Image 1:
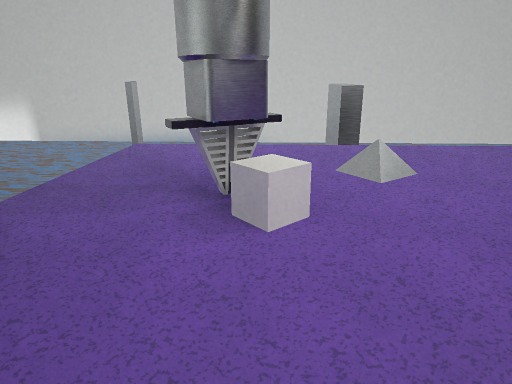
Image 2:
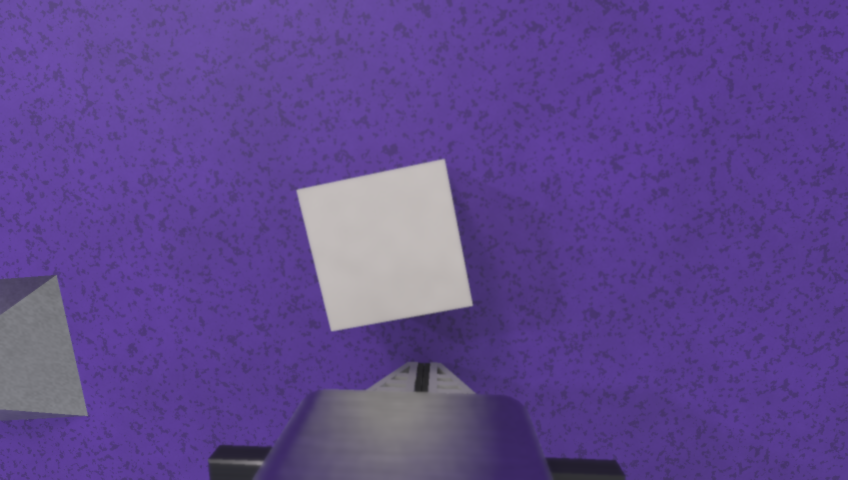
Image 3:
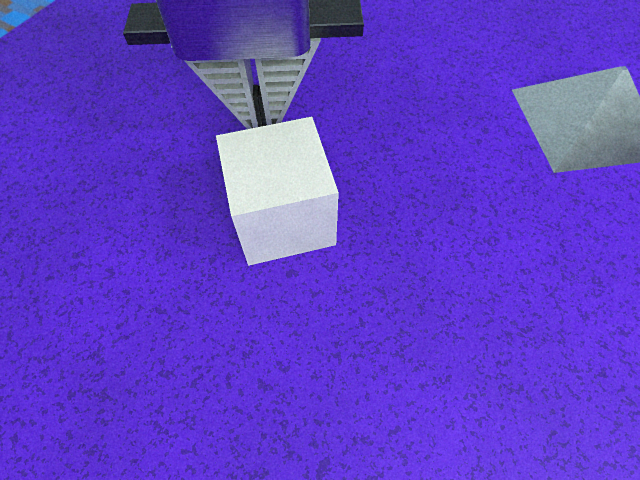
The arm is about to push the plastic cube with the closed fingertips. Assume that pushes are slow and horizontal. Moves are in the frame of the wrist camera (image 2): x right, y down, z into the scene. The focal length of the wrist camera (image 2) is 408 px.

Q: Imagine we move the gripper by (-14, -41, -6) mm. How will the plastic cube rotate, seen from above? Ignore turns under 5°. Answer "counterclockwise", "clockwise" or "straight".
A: clockwise
